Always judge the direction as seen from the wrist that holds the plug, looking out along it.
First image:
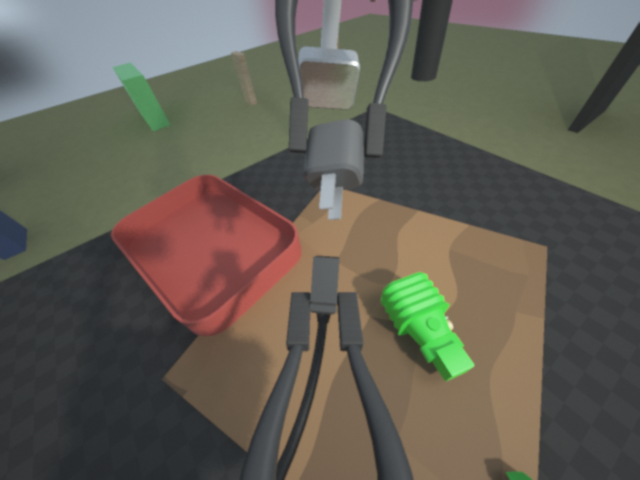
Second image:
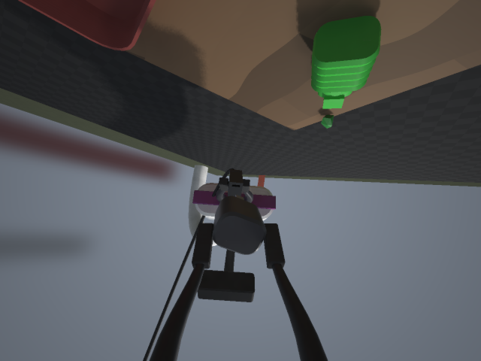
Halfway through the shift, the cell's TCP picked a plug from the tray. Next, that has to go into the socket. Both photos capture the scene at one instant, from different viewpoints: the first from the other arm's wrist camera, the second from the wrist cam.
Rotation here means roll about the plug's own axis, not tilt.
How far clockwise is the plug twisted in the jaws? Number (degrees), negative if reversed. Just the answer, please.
23
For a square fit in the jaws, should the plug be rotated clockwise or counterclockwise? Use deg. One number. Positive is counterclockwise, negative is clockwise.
23
